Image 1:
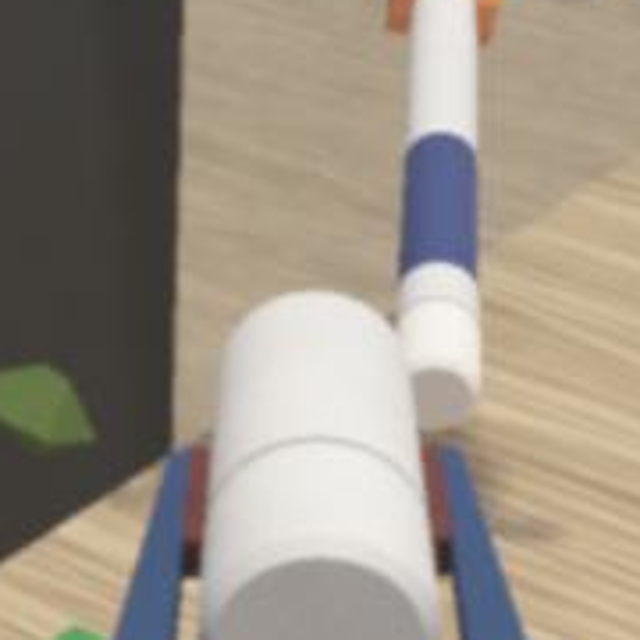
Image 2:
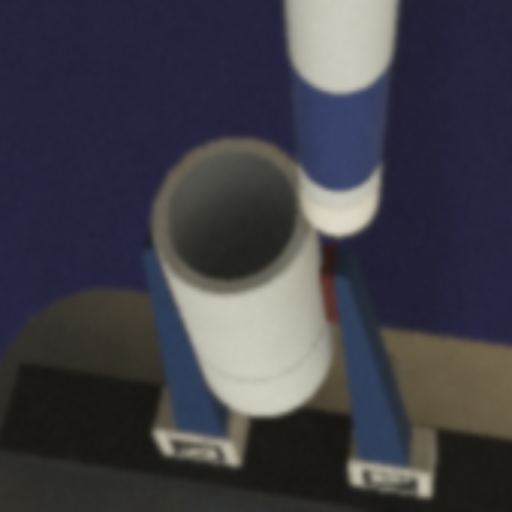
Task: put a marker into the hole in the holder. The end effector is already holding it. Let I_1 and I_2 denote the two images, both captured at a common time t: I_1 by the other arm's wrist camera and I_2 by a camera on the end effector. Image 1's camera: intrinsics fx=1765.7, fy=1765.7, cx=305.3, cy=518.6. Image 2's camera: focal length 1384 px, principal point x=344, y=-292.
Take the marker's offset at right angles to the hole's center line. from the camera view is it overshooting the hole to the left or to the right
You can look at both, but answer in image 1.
to the right

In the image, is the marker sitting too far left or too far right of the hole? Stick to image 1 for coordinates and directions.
Right

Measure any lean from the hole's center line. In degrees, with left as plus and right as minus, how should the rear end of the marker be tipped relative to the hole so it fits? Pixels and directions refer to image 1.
+5.0°

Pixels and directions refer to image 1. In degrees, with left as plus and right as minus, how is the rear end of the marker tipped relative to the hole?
-5.0°

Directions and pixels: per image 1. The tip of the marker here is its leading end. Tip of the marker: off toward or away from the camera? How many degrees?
Away, 7.4°

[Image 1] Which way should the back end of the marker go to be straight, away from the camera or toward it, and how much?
Away from the camera, 7.4 degrees.

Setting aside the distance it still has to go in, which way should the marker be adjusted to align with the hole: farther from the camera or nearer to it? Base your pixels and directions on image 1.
Nearer
